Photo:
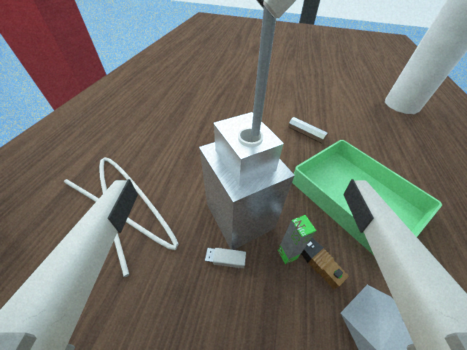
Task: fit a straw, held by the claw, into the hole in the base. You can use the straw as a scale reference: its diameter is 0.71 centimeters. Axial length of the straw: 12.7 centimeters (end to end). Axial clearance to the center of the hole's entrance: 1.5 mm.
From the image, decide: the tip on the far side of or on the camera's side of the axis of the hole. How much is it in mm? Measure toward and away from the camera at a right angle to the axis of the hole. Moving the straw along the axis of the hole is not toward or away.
far side, 1.4 mm
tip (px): [255, 133]
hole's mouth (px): [250, 135]
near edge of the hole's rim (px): [249, 142]
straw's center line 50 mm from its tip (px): [263, 69]
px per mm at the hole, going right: 1.3
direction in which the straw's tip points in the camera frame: [-0.04, 0.64, 0.77]
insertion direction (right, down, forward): [-0.05, 0.66, 0.75]
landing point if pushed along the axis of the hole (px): [255, 134]
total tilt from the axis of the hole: 2°
